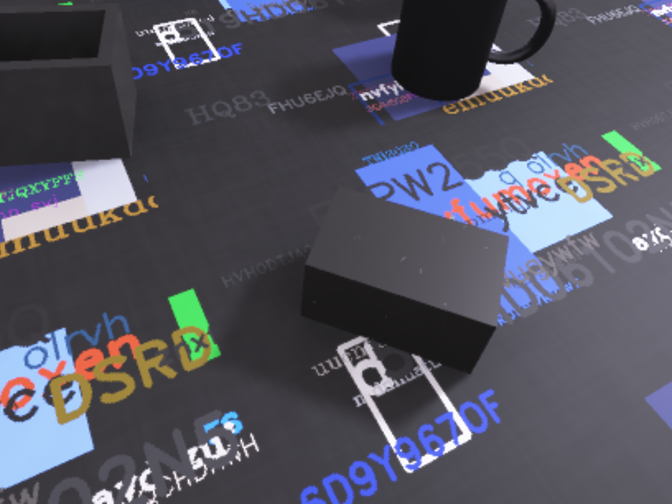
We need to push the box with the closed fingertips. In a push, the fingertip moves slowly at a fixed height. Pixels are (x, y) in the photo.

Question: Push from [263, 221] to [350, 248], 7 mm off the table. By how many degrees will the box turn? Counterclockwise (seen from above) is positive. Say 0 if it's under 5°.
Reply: -12
